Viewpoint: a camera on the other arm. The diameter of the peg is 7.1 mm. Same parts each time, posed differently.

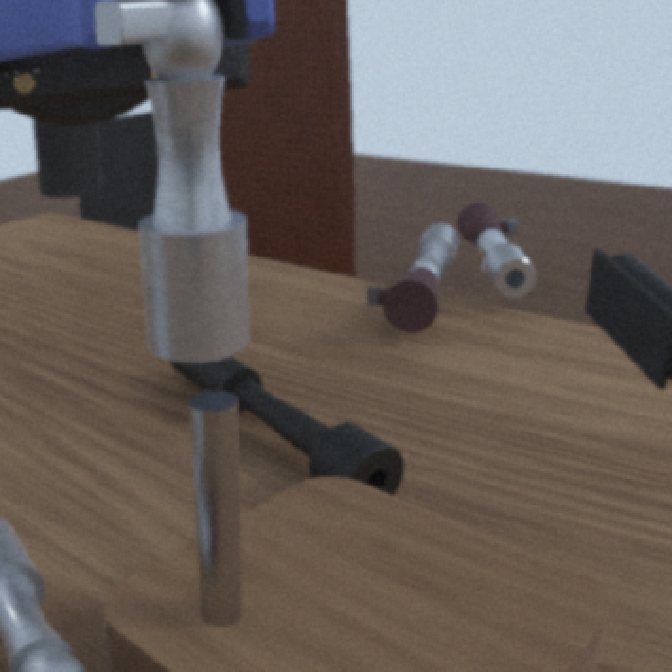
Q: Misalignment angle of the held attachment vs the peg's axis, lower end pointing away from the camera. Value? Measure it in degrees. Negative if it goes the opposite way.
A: 0
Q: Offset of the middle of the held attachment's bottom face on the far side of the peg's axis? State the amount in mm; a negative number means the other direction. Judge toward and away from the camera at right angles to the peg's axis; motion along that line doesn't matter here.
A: 1.6
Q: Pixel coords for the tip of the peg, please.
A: [213, 401]

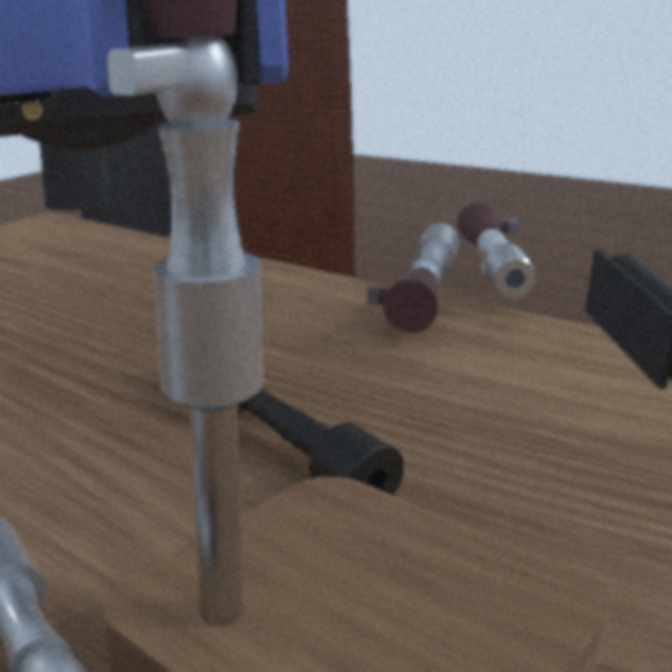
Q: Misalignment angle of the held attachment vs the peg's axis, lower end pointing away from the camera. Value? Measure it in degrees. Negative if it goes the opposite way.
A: 0
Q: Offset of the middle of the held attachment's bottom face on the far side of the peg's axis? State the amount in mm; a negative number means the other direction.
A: 0.0
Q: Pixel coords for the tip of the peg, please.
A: [213, 401]

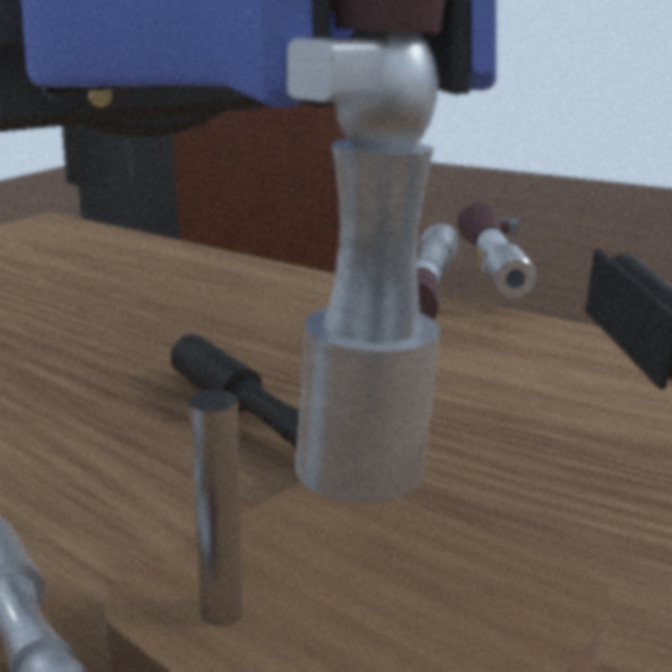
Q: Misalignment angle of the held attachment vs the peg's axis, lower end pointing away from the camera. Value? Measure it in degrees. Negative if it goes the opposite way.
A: -2
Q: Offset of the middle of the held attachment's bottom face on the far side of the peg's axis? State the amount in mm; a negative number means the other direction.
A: -26.7
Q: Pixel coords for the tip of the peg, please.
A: [213, 401]

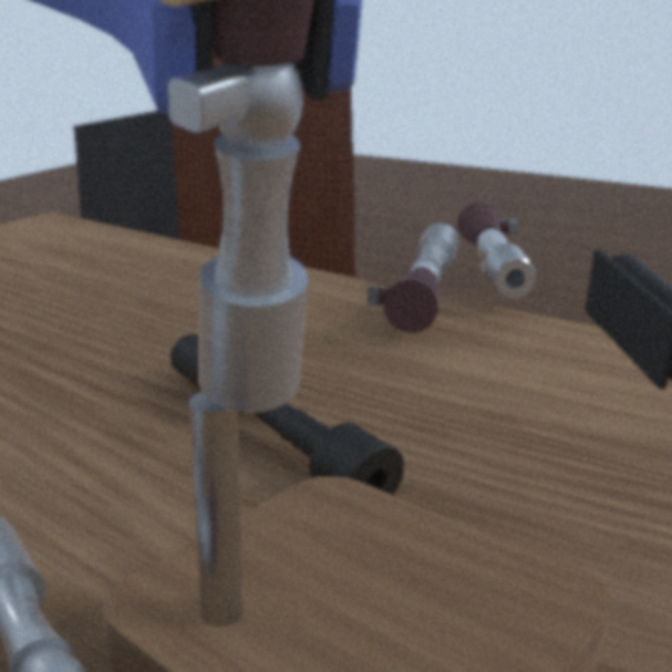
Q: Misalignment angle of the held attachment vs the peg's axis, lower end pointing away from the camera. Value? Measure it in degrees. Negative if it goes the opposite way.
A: 13
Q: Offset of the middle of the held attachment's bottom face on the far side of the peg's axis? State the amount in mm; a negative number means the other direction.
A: 2.3
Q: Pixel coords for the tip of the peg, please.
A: [213, 401]

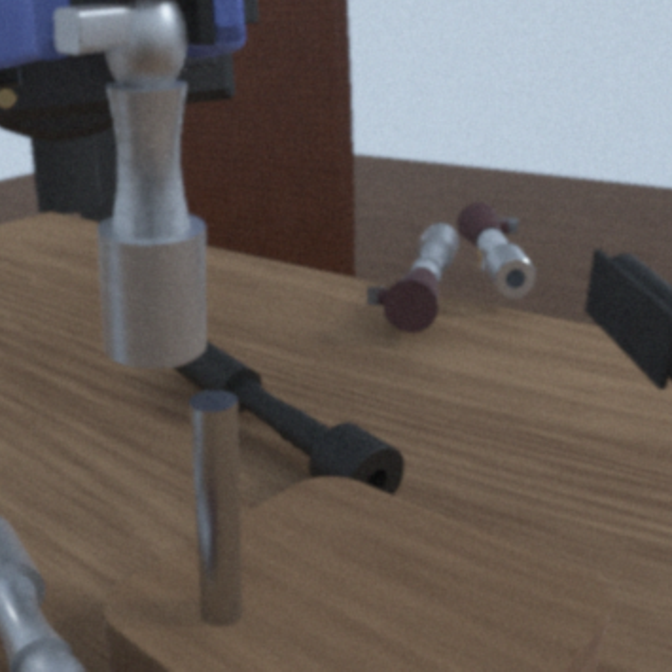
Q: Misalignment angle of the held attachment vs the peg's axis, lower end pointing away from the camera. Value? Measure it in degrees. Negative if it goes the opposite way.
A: 3
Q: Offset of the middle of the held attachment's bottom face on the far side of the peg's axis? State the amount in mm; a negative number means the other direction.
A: 1.8
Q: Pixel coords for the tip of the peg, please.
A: [213, 401]
